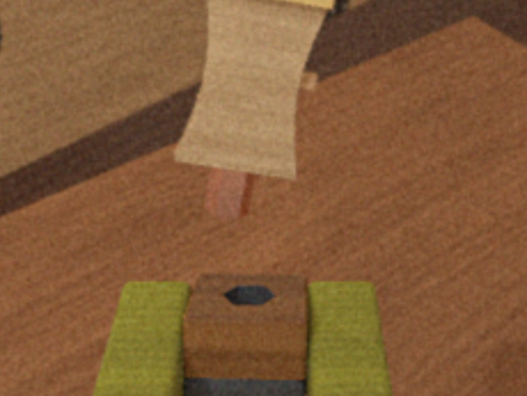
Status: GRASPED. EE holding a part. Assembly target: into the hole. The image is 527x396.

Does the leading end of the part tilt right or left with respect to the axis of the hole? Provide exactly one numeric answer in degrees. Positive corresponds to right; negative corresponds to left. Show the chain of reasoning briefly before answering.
Leading end at (225, 212)
30 mm back along its center line: (262, 18)
If it were straight, that would be at (228, 15)
The difference has a component of 33.9 px right
At about 6.66 px/mm, that's 33.9 / 6.66 = 5.1 mm
Its back end leans asin(5.1 / 30) = 10° that way, so its leading end points left
Answer: -10

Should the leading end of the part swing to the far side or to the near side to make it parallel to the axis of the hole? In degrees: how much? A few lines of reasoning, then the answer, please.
If it were straight, the part would be seen about 72° from end-on
It's seen about 73° from end-on
Its back end leans 73 - 72 = 1° to the far side, so its leading end points to the near side
Answer: 1° to the far side

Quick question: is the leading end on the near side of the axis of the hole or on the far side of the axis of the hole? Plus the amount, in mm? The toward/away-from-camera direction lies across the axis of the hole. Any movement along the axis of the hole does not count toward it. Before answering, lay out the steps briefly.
Leading end at (225, 212), hole at (249, 295)
Gap along the axis ≈ 12.2 mm
Pushed straight in, it lands at (224, 291)
Its miss has a component of 4.4 px to the far side
Scale that way ≈ 2.81 px/mm
Offset = 4.4 / 2.81 = 1.6 mm
Answer: 1.6 mm to the far side

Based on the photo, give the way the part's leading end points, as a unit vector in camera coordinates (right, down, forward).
[-0.18, 0.98, 0.01]

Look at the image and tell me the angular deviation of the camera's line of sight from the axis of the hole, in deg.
66

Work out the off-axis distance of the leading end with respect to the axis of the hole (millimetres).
4.0
